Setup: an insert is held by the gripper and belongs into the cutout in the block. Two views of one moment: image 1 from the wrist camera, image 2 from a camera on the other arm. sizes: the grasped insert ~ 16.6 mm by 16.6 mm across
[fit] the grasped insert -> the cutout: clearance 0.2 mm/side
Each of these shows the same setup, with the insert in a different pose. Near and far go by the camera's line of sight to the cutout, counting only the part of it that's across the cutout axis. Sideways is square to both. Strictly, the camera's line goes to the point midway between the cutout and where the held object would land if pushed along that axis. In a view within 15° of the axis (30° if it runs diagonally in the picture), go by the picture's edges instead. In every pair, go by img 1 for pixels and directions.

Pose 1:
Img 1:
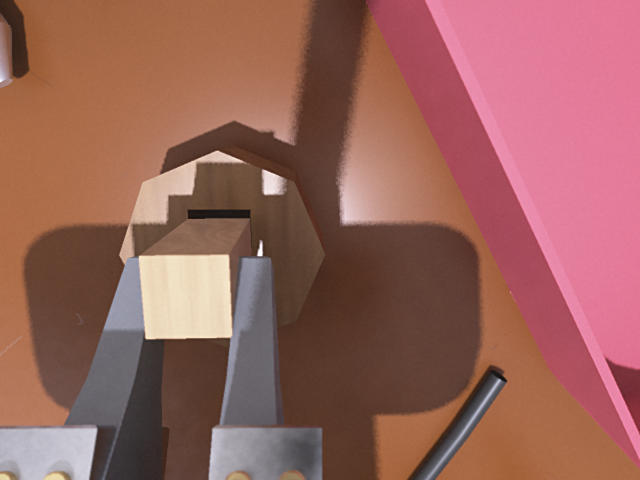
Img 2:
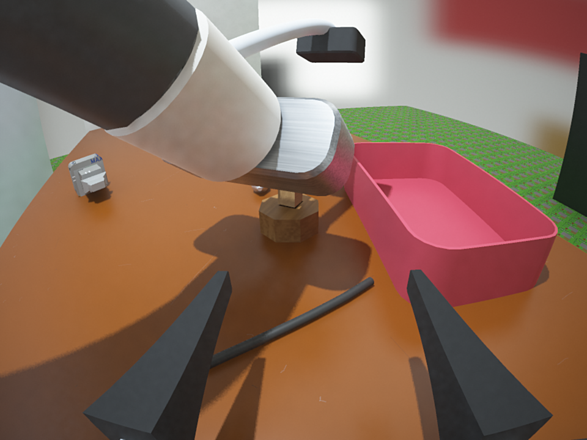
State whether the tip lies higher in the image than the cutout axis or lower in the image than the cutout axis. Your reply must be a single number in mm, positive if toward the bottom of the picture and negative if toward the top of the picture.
2.0

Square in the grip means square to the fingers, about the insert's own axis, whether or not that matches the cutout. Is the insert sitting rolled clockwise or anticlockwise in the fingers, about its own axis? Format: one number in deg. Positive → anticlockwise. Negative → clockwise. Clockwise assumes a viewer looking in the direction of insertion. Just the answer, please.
0

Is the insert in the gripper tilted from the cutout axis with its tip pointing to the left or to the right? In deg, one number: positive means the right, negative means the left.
-1

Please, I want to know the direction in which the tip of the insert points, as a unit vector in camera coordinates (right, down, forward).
[-0.04, -0.22, 0.98]

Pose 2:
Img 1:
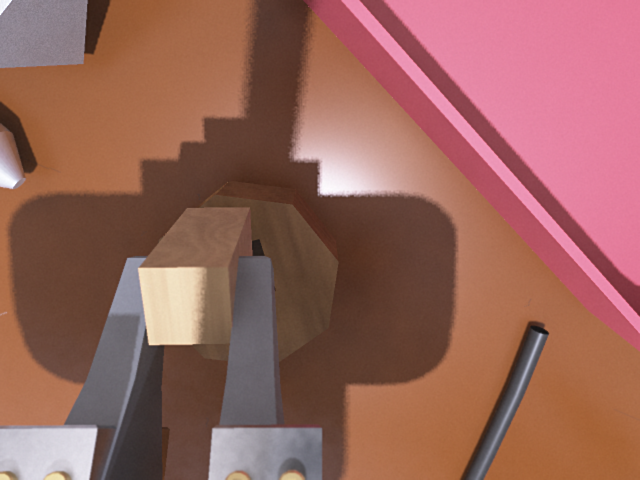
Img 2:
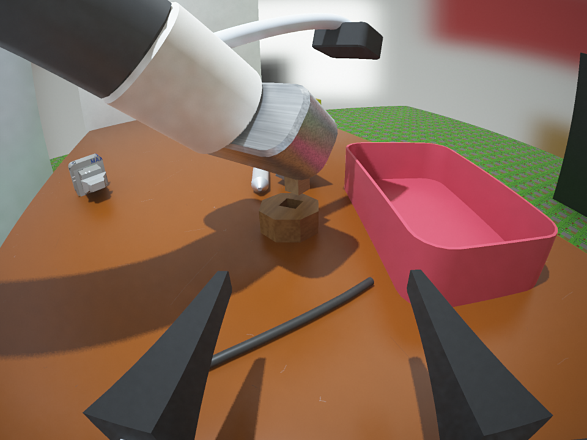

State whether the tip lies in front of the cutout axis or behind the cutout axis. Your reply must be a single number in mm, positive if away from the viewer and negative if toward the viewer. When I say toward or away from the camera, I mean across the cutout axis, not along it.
-10.1

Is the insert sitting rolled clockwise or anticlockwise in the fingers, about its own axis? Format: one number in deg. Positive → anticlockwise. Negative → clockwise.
0

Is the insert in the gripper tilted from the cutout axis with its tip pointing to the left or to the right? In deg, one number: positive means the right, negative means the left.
-3

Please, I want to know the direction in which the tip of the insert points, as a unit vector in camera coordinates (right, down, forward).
[-0.03, -0.35, 0.94]
